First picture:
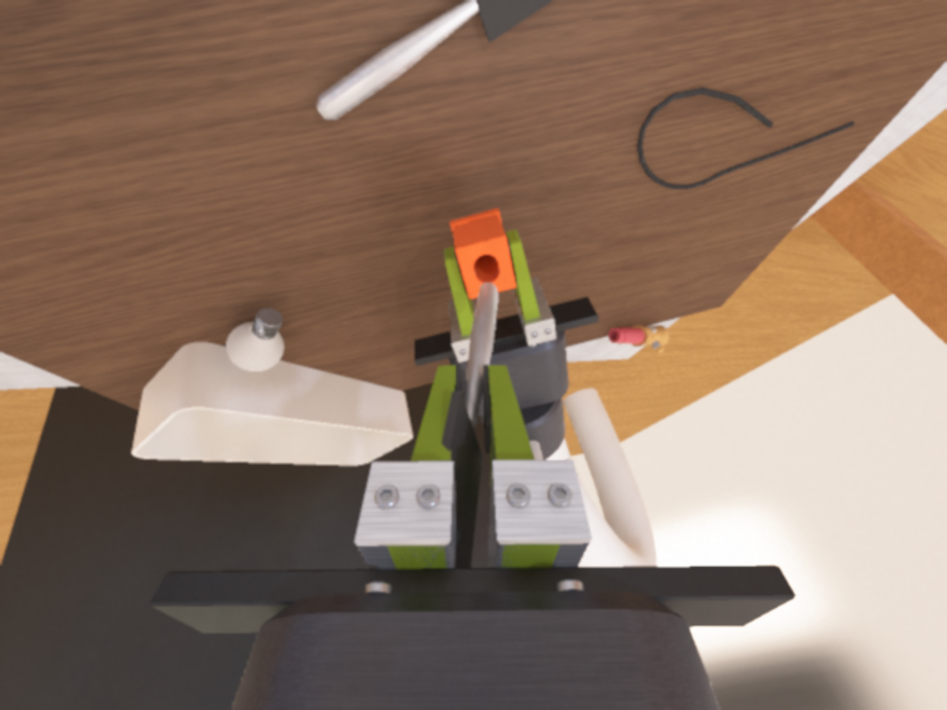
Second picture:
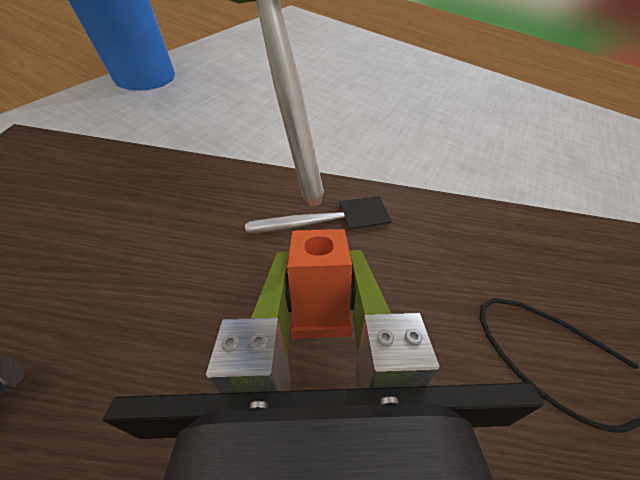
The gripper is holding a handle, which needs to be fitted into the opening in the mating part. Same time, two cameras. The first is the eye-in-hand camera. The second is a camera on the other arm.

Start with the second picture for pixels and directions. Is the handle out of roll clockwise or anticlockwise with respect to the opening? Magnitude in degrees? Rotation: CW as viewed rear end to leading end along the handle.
2° clockwise
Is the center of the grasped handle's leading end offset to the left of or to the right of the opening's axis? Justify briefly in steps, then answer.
Leading end at (315, 202), opening at (319, 245)
Gap along the axis ≈ 21.0 mm
Pushed straight in, it lands at (316, 246)
Its miss has a component of 2.1 px to the left
Scale that way ≈ 2.24 px/mm
Offset = 2.1 / 2.24 = 0.9 mm
Final answer: Left
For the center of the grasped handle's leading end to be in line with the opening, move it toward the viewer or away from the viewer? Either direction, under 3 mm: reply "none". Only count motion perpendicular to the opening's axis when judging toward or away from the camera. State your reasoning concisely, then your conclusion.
The second picture: leading end at (315, 202), opening at (319, 245)
The first picture: leading end at (489, 288), opening at (486, 269)
Let g be the gap along the axis, d the offset away from the second picture's camera, and s the offset to the right in the second picture
s ≈ -0.9 mm
In the second picture it looks 17.3 mm out along the axis: 0.84 g + 0.54 d = 17.3
In the first picture it looks 9.1 mm out along the axis: 0.41 g - 0.91 d - 0.01 s = 9.1
Solving: g = 20.9 mm, d = -0.6 mm
Final answer: none
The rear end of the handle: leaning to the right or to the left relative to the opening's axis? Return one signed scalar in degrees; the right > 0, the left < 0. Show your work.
Leading end at (315, 202)
50 mm back along its center line: (279, 50)
If it were straight, that would be at (309, 45)
The difference has a component of 30.4 px to the left
At about 3.36 px/mm, that's 30.4 / 3.36 = 9.0 mm
Its rear end leans asin(9.0 / 50) = 10° that way, so its leading end points to the right
Final answer: -10
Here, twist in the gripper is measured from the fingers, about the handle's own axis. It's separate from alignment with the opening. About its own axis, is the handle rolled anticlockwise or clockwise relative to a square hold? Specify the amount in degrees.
12° anticlockwise
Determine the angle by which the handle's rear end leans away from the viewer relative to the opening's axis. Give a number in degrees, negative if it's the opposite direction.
0
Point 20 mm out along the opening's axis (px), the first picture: (490, 286)
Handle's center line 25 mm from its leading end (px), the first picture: (485, 318)
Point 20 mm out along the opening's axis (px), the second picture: (317, 203)
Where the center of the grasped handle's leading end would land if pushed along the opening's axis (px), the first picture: (485, 270)
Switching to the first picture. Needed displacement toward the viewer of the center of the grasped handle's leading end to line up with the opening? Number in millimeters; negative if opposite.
0.6
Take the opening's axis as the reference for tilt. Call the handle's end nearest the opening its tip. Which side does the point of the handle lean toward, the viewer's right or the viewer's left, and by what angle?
The viewer's right, 10°
